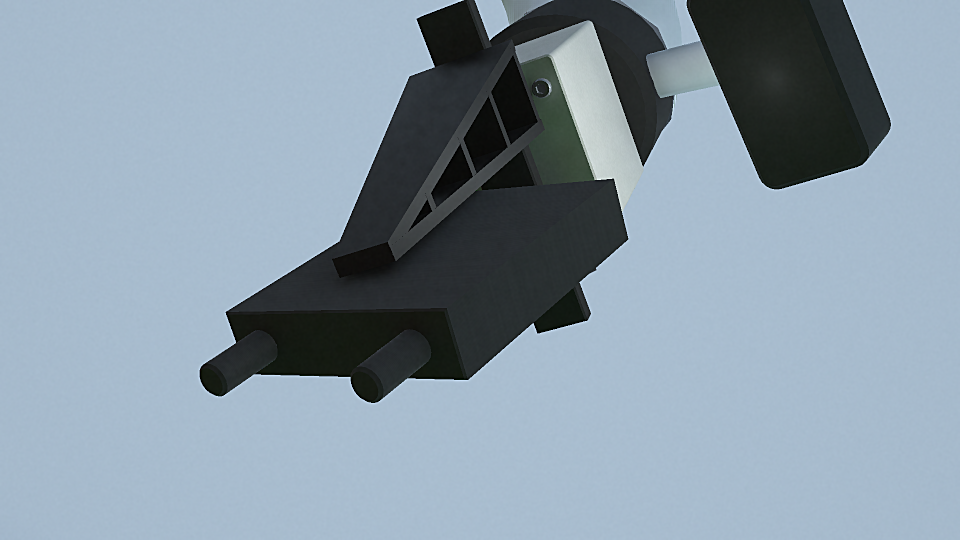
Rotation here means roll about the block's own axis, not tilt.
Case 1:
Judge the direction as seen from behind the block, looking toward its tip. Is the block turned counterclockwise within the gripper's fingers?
yes

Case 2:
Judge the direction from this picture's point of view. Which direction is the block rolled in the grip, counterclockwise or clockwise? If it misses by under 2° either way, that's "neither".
clockwise

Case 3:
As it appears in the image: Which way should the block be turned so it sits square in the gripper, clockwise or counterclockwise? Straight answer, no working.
counterclockwise
